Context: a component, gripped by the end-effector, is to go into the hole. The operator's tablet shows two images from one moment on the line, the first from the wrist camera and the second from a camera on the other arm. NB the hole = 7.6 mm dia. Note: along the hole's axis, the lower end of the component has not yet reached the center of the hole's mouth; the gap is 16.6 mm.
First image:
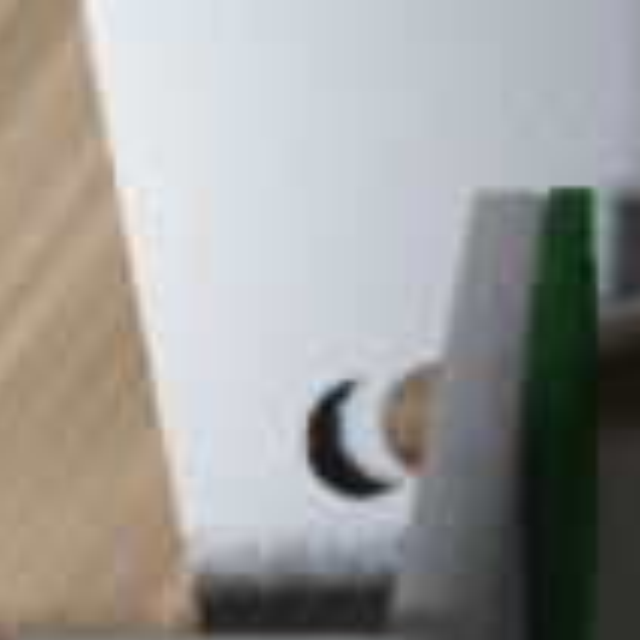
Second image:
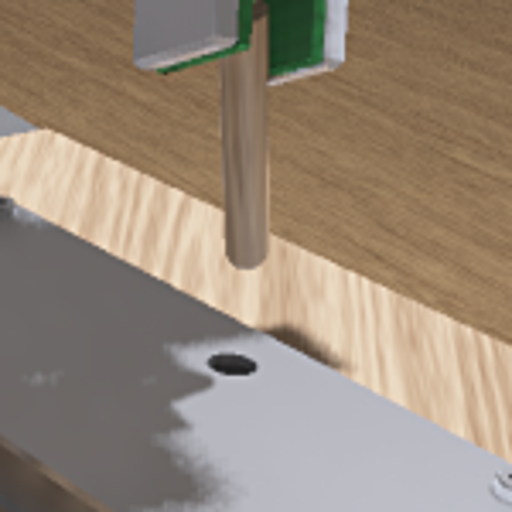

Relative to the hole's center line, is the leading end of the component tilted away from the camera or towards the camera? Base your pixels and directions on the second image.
Away
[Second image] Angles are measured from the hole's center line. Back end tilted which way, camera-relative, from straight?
Toward the camera.
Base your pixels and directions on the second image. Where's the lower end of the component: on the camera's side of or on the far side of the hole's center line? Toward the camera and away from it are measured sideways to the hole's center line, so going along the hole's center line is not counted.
Camera's side
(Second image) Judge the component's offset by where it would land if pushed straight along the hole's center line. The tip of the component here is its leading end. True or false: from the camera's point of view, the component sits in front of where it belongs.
True
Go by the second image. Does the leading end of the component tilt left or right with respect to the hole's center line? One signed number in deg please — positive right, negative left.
7
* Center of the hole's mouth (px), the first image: [364, 437]
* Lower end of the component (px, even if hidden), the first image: [414, 425]
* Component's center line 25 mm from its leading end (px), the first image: [612, 375]
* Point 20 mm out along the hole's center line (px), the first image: [398, 470]
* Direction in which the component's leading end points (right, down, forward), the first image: [-0.48, 0.30, 0.82]
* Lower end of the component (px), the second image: [247, 265]
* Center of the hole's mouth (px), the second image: [232, 364]
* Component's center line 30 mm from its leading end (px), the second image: [243, 76]
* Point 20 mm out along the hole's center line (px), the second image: [250, 235]
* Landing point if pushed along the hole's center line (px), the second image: [232, 371]
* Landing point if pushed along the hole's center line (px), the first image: [385, 403]
